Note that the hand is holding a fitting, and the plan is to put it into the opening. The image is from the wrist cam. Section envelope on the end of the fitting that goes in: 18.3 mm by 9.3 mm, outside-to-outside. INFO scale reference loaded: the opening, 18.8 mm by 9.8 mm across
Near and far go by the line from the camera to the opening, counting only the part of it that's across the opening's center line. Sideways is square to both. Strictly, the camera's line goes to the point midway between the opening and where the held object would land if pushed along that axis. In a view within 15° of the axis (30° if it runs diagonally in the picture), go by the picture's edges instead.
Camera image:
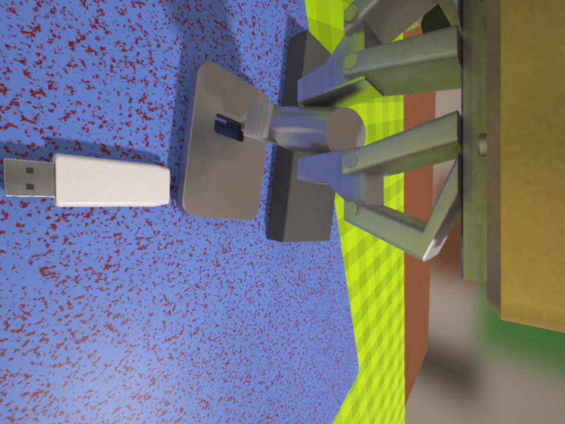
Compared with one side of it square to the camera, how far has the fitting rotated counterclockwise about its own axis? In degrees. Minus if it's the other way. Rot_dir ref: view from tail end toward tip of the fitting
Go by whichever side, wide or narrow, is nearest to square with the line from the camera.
-10
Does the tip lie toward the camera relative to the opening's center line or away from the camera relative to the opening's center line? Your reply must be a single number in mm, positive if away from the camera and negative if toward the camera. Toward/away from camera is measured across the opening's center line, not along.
6.2
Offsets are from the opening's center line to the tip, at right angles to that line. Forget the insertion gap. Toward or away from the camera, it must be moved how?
Toward the camera
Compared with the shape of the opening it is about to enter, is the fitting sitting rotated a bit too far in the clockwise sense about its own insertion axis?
No
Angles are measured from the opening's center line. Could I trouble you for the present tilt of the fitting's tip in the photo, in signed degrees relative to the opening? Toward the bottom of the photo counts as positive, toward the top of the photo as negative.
-10°
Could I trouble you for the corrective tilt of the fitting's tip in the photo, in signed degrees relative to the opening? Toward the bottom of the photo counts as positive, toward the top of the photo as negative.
+10°
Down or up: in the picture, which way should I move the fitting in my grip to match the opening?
up
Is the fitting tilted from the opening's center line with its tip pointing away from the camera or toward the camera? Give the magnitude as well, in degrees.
Away, 5°
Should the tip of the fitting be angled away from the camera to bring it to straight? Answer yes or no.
no
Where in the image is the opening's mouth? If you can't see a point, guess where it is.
(230, 128)
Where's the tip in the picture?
(255, 126)
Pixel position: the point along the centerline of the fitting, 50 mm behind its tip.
(340, 134)
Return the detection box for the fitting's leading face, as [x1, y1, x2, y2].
[240, 111, 269, 138]
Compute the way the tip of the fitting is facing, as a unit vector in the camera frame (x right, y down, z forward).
[-0.71, -0.28, 0.64]
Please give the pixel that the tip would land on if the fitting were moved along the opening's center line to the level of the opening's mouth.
(240, 128)
